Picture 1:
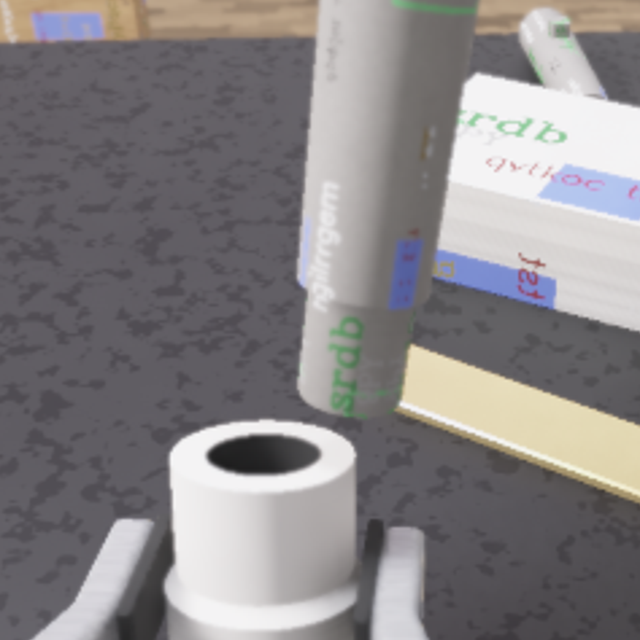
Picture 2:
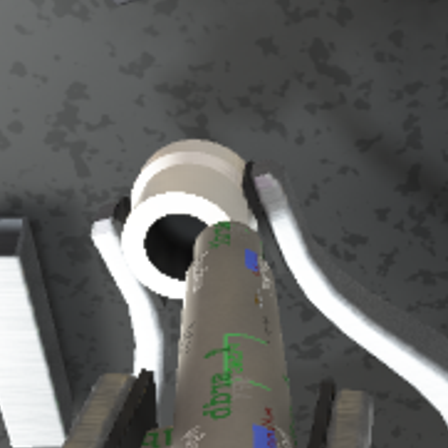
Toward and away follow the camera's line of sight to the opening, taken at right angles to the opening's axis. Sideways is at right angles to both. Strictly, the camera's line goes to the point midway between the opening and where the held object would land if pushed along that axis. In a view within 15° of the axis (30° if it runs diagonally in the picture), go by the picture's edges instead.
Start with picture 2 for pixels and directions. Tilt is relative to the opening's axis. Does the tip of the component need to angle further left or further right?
Further right
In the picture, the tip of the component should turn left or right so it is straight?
right
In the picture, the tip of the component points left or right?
left
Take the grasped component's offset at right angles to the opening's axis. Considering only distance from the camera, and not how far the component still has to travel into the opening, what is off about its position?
It is too close to the camera
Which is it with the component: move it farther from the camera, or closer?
Move it farther from the camera, 5.8 mm.
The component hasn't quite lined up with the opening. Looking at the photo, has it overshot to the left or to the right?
It has overshot to the right.
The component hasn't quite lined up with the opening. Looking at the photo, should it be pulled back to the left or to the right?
It should be pulled back to the left.
